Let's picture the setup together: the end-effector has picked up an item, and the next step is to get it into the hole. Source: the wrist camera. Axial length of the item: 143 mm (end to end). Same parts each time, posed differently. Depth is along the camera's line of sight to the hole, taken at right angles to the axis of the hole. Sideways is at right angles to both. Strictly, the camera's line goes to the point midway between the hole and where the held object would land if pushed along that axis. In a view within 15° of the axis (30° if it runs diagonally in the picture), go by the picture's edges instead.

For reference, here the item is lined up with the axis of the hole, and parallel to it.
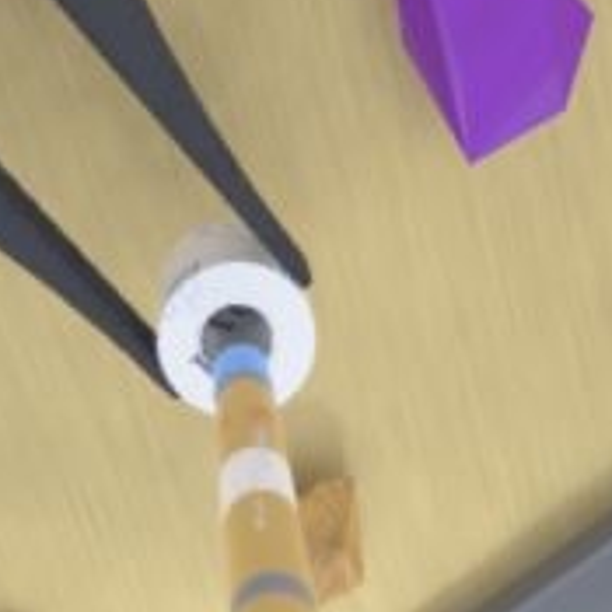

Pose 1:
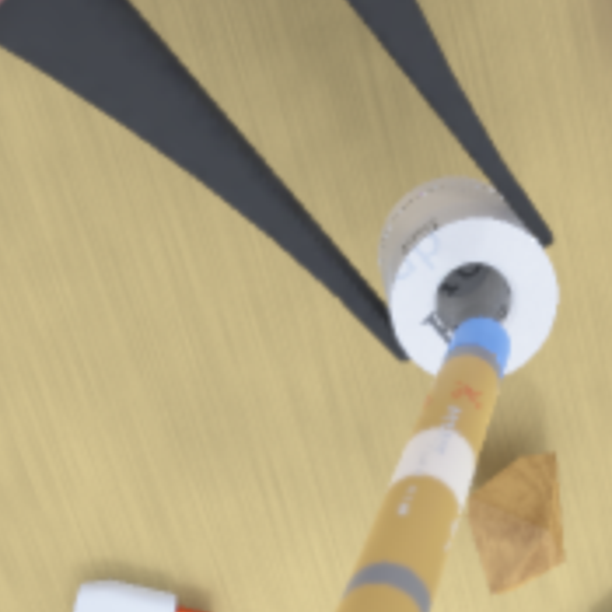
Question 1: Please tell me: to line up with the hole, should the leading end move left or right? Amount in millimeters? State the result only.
Right, 1.4 mm
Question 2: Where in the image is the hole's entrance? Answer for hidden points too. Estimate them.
(474, 302)

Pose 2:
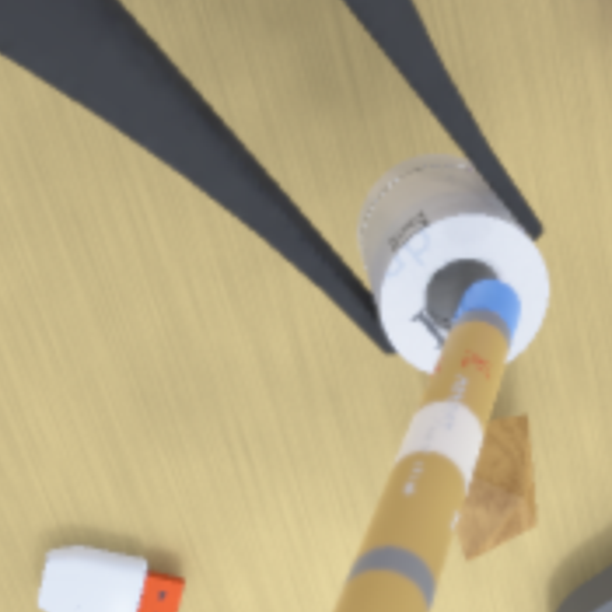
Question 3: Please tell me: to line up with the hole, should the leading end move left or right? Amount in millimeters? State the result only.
Left, 3.0 mm
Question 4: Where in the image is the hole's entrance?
(464, 298)

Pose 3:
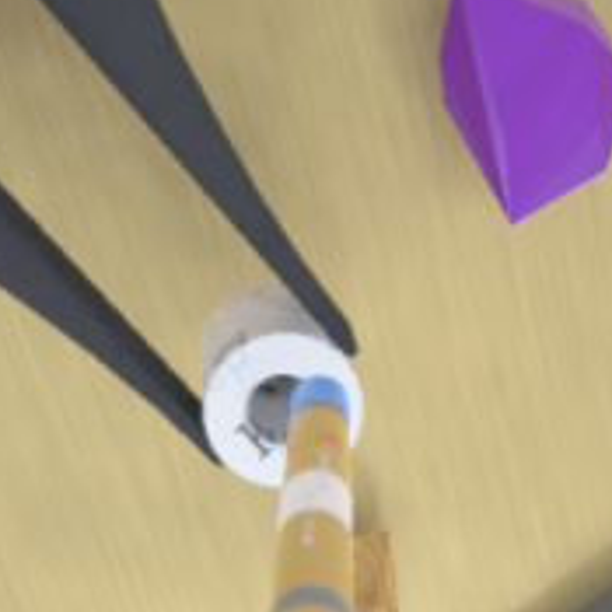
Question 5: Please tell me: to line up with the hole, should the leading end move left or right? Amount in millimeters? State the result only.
Left, 5.9 mm
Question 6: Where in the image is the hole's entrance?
(283, 411)

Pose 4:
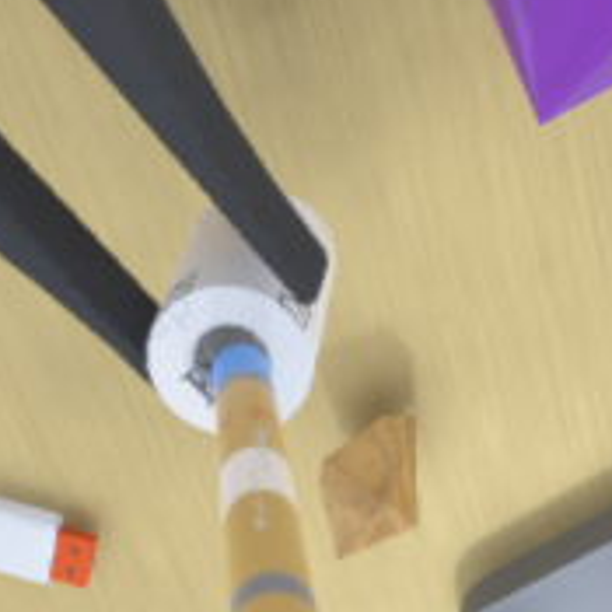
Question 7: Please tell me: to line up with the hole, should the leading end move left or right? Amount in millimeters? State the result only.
Left, 2.0 mm
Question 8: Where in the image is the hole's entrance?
(229, 363)
